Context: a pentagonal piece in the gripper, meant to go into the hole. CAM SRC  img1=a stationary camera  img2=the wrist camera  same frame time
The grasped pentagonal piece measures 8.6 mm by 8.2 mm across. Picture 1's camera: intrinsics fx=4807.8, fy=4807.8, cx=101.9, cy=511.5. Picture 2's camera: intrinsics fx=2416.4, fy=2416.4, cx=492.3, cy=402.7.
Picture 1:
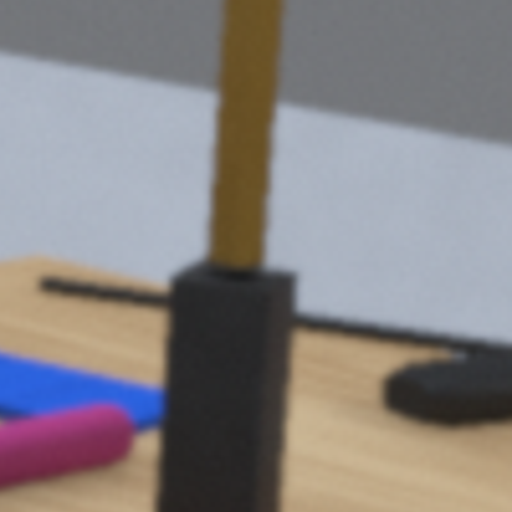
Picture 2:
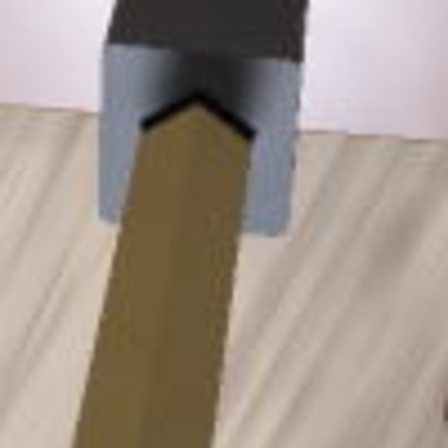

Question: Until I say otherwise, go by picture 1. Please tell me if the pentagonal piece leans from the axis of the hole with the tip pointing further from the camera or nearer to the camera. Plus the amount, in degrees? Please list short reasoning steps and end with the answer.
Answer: If it were straight, the pentagonal piece would be seen about 78° from end-on
It's seen about 78° from end-on
Its back end leans 78 - 78 = 0°
Answer: 0°
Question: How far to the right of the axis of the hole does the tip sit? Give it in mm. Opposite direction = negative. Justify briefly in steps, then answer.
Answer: Tip at [235, 261], hole at [234, 274]
Gap along the axis ≈ 2.0 mm
Pushed straight in, it lands at [234, 274]
Its miss has a component of 0.1 px to the right
Scale that way ≈ 6.9 px/mm
Offset = 0.1 / 6.9 = 0.0 mm
Answer: 0.0
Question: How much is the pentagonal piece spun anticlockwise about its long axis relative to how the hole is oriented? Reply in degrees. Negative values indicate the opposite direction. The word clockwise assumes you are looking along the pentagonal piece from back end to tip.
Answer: 0
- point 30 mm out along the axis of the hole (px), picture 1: [248, 70]
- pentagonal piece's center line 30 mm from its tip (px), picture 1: [249, 56]
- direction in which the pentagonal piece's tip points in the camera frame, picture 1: [-0.06, 0.96, 0.25]
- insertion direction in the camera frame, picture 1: [-0.06, 0.96, 0.26]
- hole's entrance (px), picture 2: [197, 143]
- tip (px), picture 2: [195, 156]
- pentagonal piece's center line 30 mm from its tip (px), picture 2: [157, 373]
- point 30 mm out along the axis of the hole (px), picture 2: [163, 356]
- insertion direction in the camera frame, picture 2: [-0.03, -0.56, 0.83]
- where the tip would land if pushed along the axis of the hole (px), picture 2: [197, 143]
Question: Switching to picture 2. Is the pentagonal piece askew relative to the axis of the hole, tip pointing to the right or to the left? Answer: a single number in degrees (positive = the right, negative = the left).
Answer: 0
